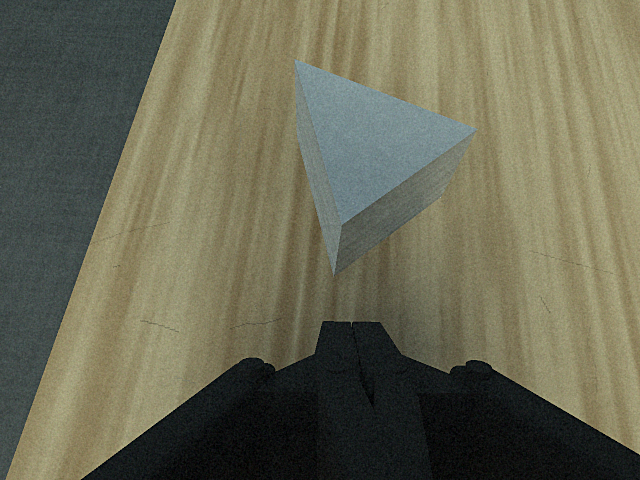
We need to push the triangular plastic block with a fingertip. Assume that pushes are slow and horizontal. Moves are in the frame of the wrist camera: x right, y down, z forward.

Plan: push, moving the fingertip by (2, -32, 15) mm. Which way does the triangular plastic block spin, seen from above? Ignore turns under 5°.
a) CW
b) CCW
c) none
a

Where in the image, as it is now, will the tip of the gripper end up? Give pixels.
(353, 232)
